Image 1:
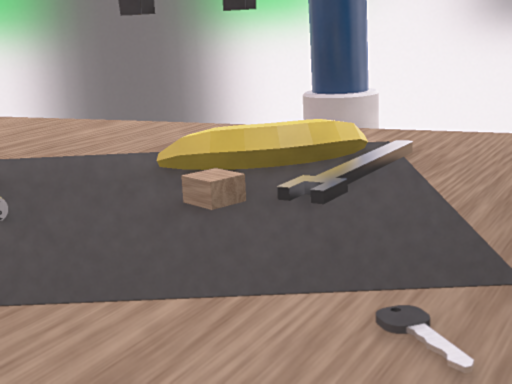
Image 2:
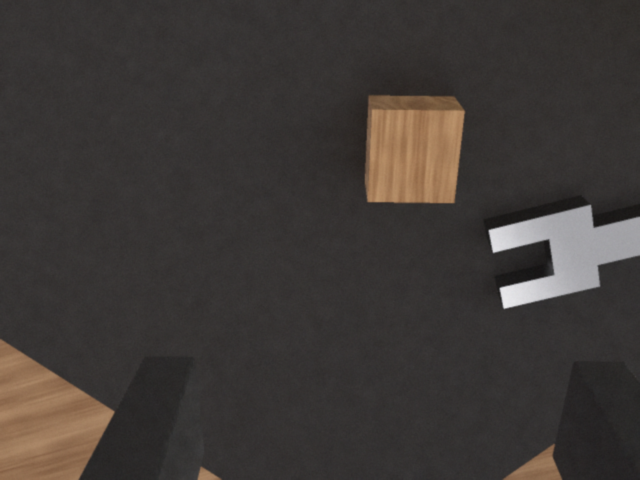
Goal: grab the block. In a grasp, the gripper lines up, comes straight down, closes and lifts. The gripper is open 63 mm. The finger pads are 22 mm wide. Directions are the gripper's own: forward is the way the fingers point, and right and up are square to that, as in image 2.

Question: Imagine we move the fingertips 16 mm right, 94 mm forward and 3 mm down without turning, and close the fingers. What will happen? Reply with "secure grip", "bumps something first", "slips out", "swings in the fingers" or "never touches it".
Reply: never touches it
